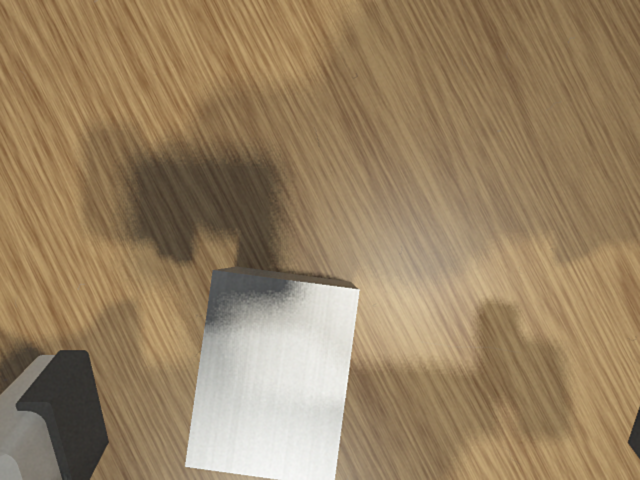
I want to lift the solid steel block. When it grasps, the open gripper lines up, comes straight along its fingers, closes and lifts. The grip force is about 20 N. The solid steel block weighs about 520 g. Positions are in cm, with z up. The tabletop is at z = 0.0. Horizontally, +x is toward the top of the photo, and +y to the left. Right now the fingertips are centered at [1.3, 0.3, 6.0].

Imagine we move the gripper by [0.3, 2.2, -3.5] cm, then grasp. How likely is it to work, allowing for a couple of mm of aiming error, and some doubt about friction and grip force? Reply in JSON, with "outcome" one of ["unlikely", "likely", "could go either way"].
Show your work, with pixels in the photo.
Open fingertips: [76, 349] and [474, 349]
Their height above the table: 2.5 cm
Way in: clear.
The fingers overlap it by 1.6 cm from their tips.
Width at the pads: 4.0 cm
Once gripped, the pads press on it head-on.
Weight: about 520 g
Center of mass: [278, 362]
The pads can hold that.
Answer: {"outcome": "likely"}

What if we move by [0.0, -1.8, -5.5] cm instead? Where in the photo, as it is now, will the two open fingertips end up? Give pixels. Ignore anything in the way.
[237, 346] and [583, 346]

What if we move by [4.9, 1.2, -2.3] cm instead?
[96, 174] and [528, 174]

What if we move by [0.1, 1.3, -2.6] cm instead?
[94, 362] and [520, 362]

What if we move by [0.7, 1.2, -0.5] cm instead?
[53, 359] and [567, 359]

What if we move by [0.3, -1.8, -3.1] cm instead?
[219, 351] and [628, 351]
